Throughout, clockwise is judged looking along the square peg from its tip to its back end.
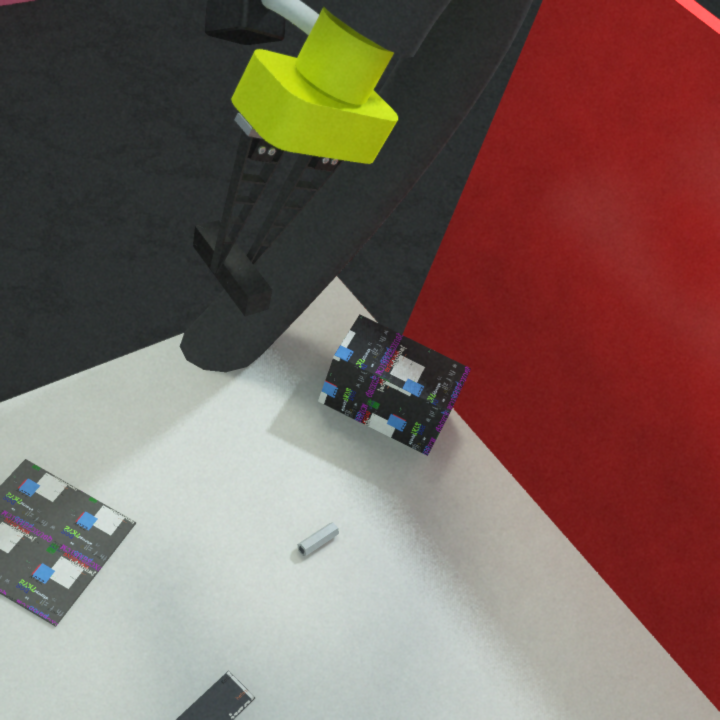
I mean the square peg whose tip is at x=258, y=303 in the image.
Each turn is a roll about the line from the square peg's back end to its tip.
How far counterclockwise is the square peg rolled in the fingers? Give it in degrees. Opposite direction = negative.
21
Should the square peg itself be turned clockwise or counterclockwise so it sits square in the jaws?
clockwise
